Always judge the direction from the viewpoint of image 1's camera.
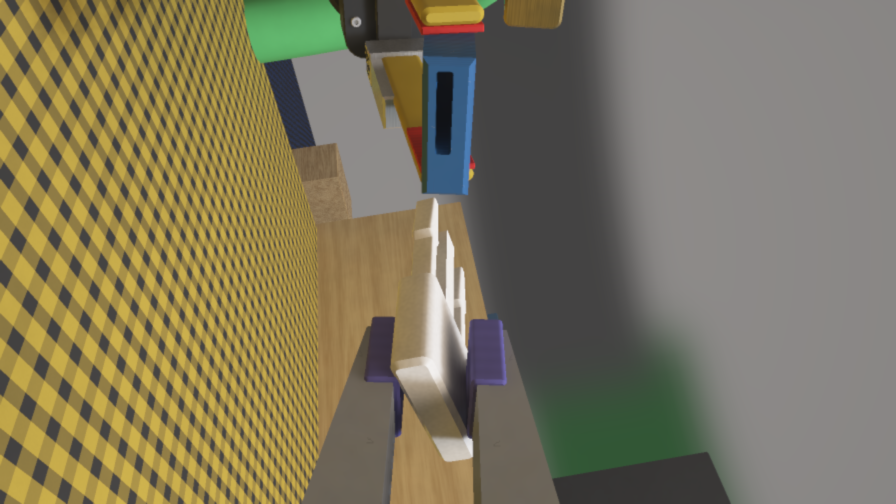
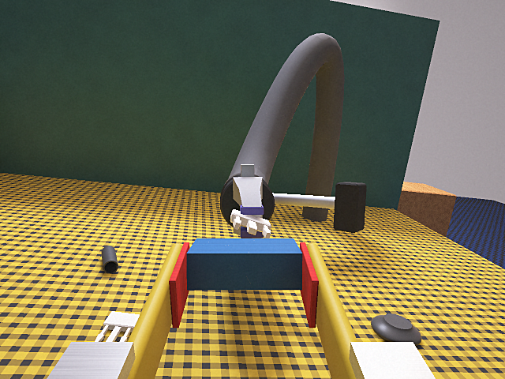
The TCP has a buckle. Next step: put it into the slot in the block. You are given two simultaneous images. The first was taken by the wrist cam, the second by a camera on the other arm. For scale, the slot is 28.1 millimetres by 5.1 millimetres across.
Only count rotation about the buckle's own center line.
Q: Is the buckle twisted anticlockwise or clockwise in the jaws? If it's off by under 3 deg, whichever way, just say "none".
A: Anticlockwise
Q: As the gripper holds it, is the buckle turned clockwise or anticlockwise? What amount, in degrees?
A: Anticlockwise, 18 deg
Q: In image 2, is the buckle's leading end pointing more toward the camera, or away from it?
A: Toward
